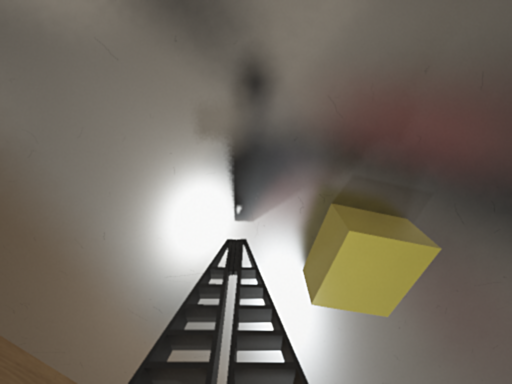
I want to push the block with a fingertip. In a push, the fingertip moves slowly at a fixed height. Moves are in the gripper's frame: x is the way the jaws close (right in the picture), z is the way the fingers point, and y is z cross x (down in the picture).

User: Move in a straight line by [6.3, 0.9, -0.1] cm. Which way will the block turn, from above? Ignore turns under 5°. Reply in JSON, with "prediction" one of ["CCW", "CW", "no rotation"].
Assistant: {"prediction": "no rotation"}

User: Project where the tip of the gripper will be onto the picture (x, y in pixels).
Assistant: [339, 253]
